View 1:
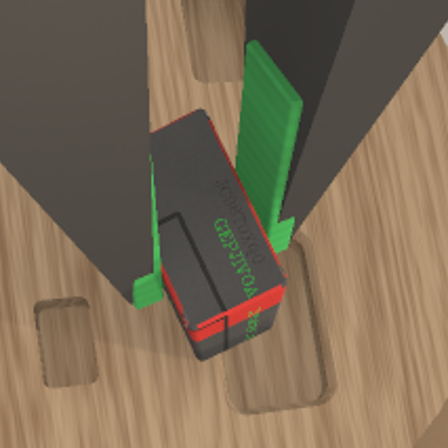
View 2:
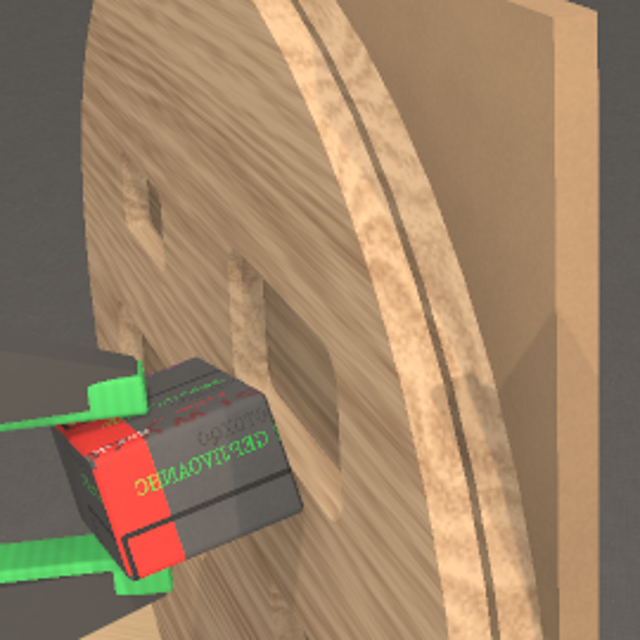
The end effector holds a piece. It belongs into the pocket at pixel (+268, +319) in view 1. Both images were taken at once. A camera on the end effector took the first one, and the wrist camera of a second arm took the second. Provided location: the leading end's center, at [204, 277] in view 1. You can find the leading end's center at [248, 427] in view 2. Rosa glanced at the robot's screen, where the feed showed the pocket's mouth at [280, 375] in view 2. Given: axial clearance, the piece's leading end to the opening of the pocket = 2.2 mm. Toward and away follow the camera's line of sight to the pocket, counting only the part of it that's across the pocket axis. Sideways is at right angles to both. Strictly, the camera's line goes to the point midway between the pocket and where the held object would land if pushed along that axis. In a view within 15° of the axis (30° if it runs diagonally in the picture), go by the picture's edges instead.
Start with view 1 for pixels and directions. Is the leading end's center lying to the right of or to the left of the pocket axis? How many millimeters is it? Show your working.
Leading end at [204, 277], pocket at [268, 319]
Gap along the axis ≈ 2.2 mm
Pushed straight in, it lands at [203, 280]
Its miss has a component of 75.7 px to the left
Scale that way ≈ 3.57 px/mm
Offset = 75.7 / 3.57 = 21.2 mm
So: left, 21.2 mm

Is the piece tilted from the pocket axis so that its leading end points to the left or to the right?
right

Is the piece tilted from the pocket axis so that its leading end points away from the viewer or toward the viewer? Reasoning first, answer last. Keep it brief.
Leading end at [204, 277]
30 mm back along its center line: [198, 226]
If it were straight, that would be at [222, 215]
The difference has a component of 19.4 px toward the viewer
At about 4.32 px/mm, that's 19.4 / 4.32 = 4.5 mm
Its tail end leans asin(4.5 / 30) = 9° that way, so its leading end points away from the viewer
So: away

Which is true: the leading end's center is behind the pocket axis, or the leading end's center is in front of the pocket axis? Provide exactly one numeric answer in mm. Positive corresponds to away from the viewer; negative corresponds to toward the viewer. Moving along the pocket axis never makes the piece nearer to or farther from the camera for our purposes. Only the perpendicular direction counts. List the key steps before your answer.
View 1: leading end at [204, 277], pocket at [268, 319]
View 2: leading end at [248, 427], pocket at [280, 375]
Let g be the gap along the axis, d the offset away from view 1's camera, and s the offset to the right in view 1
s ≈ -21.2 mm
In view 1 it looks -1.1 mm out along the axis: 0.43 g + 0.89 d + 0.15 s = -1.1
In view 2 it looks 8.1 mm out along the axis: 0.95 g + 0.14 d - 0.27 s = 8.1
Solving: g = 2.3 mm, d = 1.2 mm
So: 1.2

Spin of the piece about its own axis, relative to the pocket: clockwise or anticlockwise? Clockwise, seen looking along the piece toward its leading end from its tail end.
anticlockwise

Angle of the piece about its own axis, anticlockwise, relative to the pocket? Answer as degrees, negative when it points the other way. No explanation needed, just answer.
16

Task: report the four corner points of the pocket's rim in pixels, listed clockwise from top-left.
[204, 241], [303, 232], [333, 396], [231, 410]

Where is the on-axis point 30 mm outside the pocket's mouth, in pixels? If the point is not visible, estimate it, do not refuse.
[303, 269]

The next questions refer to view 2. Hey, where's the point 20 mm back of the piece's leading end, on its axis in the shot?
[153, 465]

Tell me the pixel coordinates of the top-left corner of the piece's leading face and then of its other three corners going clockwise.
[199, 358], [265, 394], [304, 507], [233, 456]

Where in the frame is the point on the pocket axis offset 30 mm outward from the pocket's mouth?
[120, 403]

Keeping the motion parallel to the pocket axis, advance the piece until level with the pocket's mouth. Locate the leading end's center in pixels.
[259, 425]

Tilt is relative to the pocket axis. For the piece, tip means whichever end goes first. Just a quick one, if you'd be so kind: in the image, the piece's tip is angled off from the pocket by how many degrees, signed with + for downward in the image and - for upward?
-11°
